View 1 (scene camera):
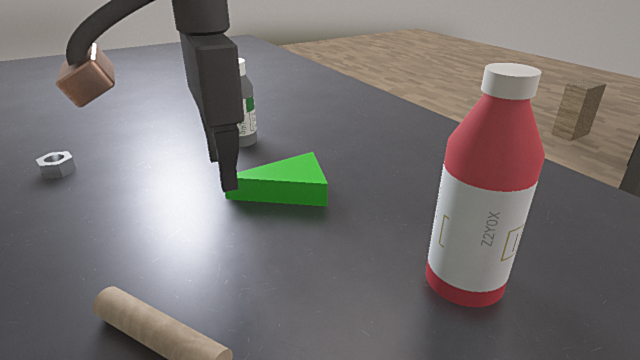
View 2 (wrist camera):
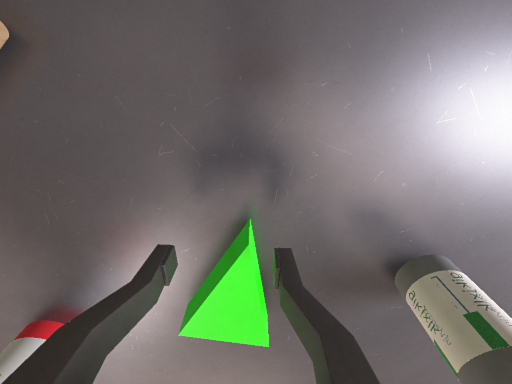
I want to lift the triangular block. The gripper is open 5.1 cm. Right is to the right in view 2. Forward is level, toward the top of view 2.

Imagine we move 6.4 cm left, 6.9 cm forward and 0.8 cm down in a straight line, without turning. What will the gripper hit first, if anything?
Nothing
